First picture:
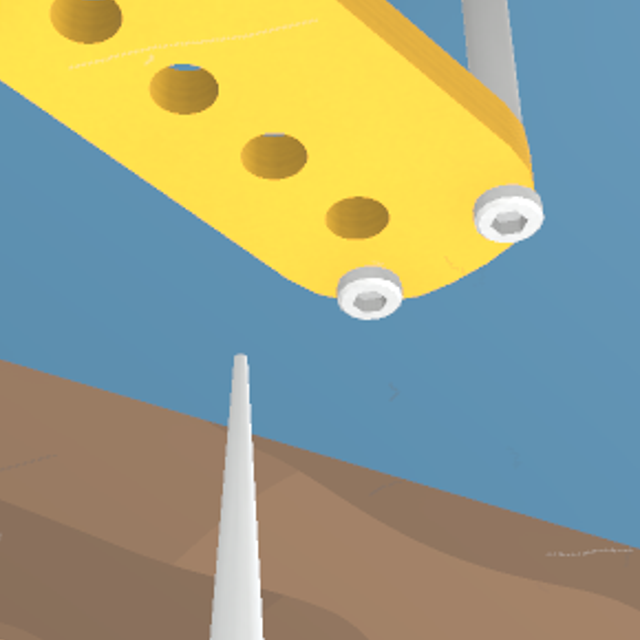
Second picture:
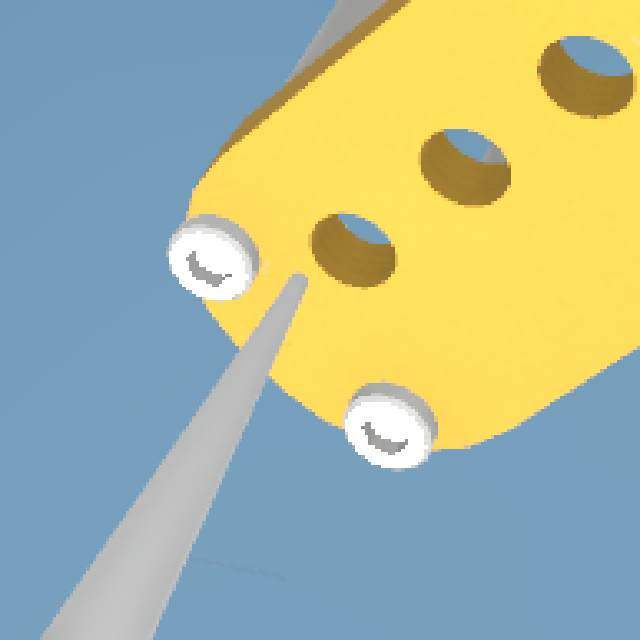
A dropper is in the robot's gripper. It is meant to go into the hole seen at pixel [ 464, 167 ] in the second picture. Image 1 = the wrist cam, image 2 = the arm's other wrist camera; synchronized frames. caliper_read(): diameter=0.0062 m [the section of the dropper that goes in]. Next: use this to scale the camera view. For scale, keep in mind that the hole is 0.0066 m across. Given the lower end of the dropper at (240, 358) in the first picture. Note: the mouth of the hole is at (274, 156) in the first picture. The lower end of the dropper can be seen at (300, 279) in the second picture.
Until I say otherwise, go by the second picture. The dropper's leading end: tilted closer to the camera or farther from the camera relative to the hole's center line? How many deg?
0.0 degrees

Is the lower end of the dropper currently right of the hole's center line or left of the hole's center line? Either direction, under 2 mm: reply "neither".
Left

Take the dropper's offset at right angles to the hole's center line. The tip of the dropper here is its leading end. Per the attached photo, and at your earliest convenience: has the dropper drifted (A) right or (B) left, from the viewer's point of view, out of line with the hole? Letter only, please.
B
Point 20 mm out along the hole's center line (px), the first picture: (274, 315)
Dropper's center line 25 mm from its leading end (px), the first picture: (237, 593)
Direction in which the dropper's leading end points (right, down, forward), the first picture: [0.02, -0.79, 0.62]
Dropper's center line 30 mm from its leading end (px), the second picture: (141, 563)
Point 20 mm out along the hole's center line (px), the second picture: (386, 322)
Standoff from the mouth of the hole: 21 mm
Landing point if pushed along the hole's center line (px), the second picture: (388, 123)
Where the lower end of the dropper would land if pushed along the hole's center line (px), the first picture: (243, 193)
